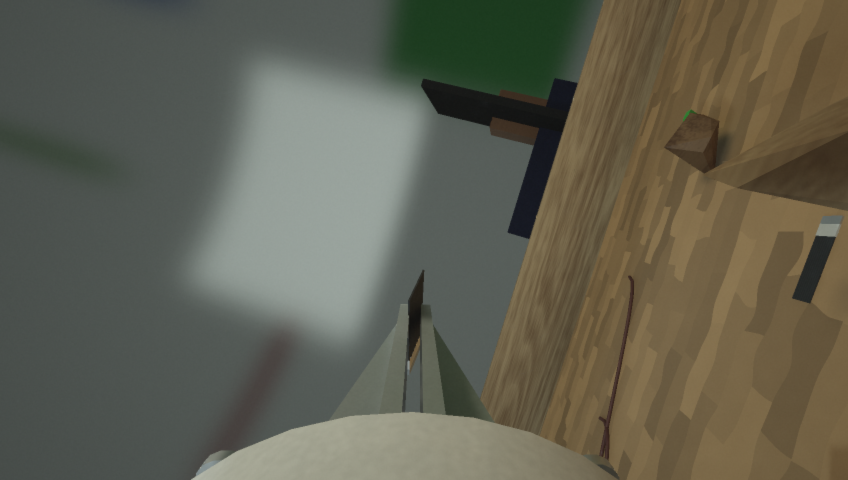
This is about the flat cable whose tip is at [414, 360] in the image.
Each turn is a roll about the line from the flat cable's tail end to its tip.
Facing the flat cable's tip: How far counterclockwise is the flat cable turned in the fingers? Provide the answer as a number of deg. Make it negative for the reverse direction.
19
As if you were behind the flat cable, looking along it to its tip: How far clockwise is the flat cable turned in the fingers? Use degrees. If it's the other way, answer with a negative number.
19
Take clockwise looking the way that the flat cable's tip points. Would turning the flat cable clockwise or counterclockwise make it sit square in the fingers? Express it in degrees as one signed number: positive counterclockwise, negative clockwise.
19
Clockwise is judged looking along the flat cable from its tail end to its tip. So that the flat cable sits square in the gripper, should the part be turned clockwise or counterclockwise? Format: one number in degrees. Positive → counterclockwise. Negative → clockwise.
19
